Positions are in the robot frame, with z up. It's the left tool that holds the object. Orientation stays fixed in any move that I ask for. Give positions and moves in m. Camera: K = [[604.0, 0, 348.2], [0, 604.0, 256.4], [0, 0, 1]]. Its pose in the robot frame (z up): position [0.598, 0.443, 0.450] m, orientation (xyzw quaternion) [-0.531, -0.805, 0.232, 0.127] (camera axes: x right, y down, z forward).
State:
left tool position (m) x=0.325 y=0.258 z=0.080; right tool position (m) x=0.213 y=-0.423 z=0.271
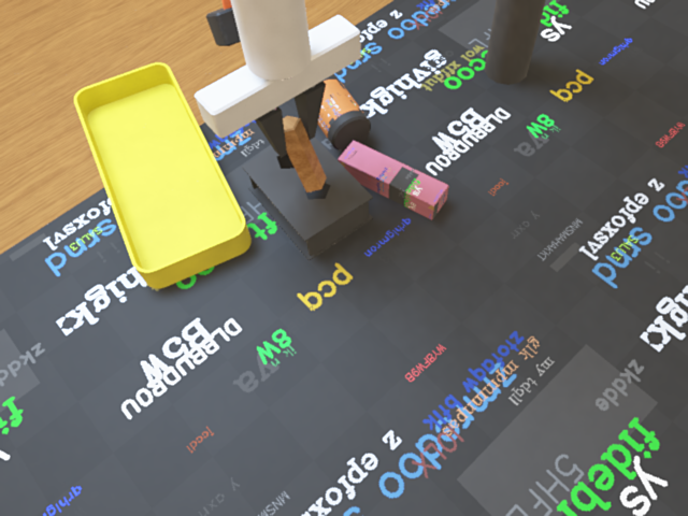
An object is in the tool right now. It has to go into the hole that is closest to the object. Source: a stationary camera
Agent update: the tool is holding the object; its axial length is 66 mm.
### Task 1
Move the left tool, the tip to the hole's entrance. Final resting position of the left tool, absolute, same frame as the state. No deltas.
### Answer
x=0.326 y=0.260 z=0.075
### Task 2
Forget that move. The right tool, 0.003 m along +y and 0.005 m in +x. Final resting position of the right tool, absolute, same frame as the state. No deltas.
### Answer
x=0.218 y=-0.420 z=0.271
